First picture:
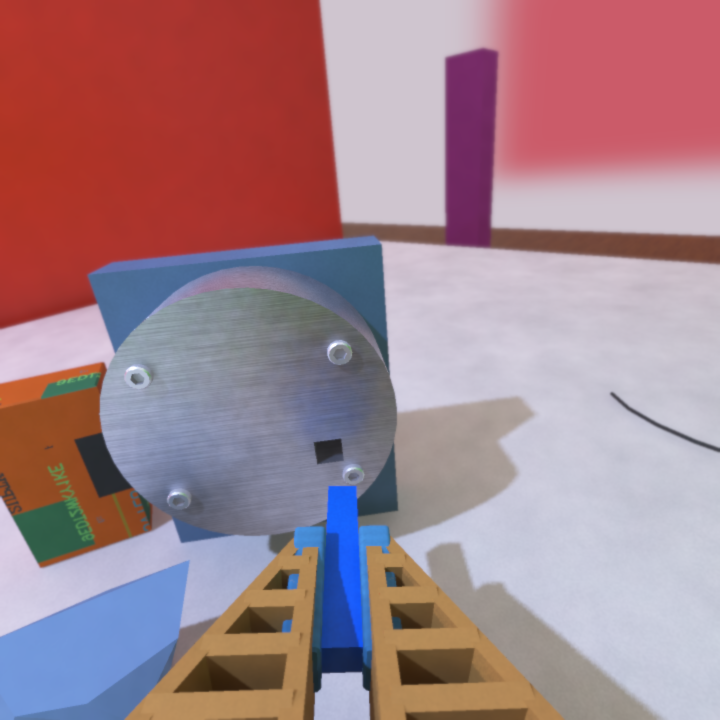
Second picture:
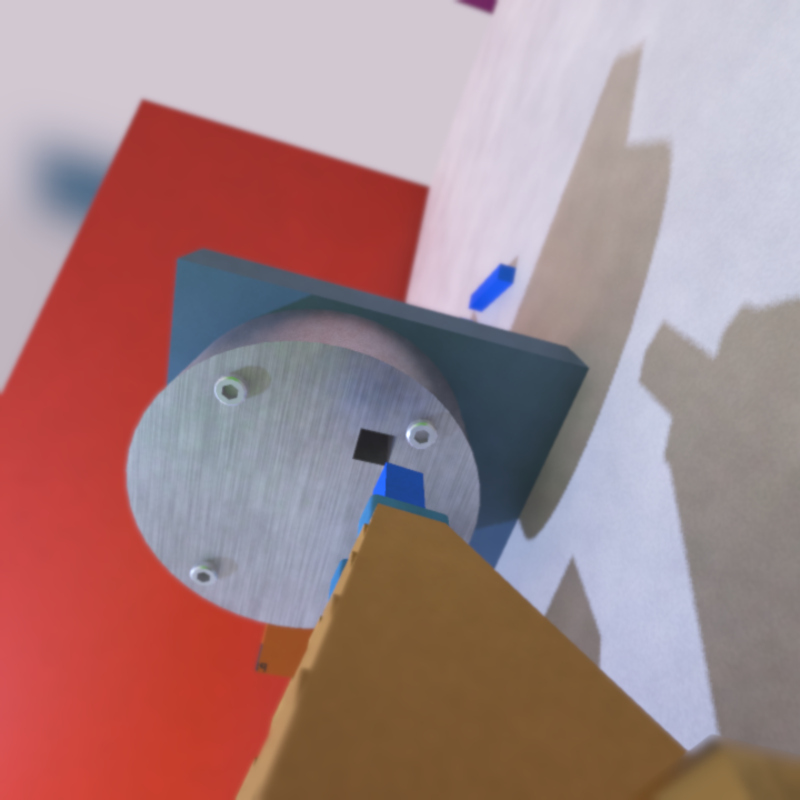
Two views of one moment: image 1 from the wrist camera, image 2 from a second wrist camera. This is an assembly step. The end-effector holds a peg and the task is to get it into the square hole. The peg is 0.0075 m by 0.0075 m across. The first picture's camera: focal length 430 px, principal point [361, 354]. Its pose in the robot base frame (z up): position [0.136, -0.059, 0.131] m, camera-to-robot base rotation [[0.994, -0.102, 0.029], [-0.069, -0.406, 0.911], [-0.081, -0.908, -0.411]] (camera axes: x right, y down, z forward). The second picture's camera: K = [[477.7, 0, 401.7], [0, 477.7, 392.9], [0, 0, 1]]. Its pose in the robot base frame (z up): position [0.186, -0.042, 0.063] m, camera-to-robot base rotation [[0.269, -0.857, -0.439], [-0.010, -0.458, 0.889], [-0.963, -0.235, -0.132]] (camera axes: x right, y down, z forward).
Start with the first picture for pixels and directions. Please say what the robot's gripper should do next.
Tilt the peg's rear end 4° right, pivoting on its leading end. Roll it 6° counterclockwise, as seen from its rear end. Move the peg 2.6 mm left and 4.5 mm toward the camera. Then guide it straight in.
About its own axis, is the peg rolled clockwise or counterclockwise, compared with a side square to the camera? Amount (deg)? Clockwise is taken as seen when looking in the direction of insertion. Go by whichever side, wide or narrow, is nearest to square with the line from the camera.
0°
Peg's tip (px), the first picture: [342, 496]
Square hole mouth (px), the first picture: [328, 451]
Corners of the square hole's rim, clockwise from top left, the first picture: [313, 442], [341, 438], [343, 460], [317, 464]
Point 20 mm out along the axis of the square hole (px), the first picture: [332, 498]
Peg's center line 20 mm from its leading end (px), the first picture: [342, 558]
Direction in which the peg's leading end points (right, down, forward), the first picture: [-0.04, -0.41, 0.91]
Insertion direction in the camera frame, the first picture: [-0.12, -0.40, 0.91]
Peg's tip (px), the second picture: [397, 482]
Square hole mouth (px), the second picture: [374, 447]
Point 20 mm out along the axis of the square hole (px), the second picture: [371, 503]
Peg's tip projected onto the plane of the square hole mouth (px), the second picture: [396, 442]
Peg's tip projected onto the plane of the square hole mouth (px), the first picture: [338, 462]
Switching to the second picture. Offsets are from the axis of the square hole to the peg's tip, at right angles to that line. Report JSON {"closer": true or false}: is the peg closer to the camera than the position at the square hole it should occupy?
{"closer": true}
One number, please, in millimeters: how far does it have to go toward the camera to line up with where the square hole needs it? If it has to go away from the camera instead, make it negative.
-1.3 mm
